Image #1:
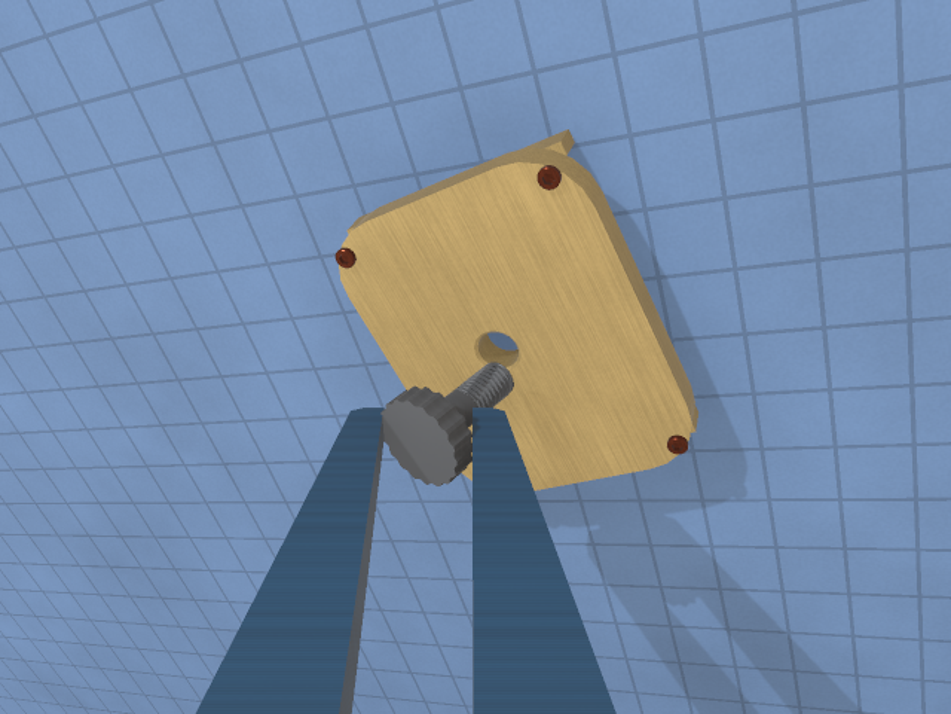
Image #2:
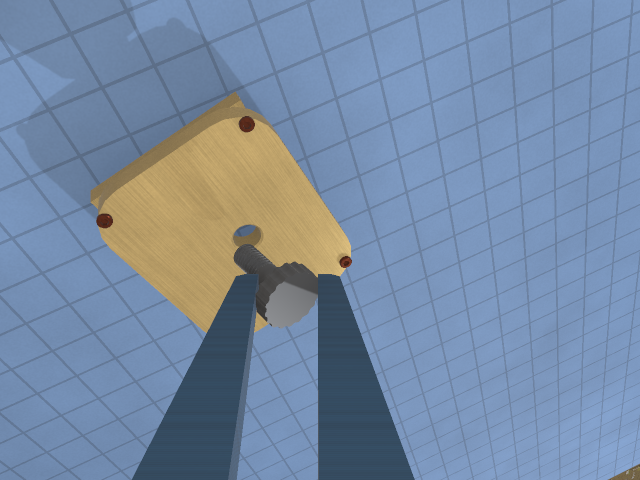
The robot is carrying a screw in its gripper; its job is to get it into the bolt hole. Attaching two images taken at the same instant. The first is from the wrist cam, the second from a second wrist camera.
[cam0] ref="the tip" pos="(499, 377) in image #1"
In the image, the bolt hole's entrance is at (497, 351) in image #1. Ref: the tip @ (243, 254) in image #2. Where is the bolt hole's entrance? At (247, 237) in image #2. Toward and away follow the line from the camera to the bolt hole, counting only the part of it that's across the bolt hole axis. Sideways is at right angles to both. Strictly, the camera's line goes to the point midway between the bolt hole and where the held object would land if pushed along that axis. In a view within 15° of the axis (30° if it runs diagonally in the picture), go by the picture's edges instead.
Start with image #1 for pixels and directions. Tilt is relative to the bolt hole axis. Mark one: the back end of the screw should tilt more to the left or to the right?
right
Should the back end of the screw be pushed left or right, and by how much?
Right, 18°
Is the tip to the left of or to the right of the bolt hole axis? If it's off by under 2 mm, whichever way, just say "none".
right
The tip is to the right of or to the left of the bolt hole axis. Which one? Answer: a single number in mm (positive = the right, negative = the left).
3
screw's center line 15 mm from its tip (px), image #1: (455, 413)
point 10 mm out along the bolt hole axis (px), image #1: (484, 377)
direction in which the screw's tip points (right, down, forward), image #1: [0.60, -0.45, 0.66]
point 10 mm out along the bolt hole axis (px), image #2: (254, 255)
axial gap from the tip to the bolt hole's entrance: 9 mm
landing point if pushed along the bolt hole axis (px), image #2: (238, 238)
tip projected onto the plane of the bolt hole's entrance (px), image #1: (510, 355)
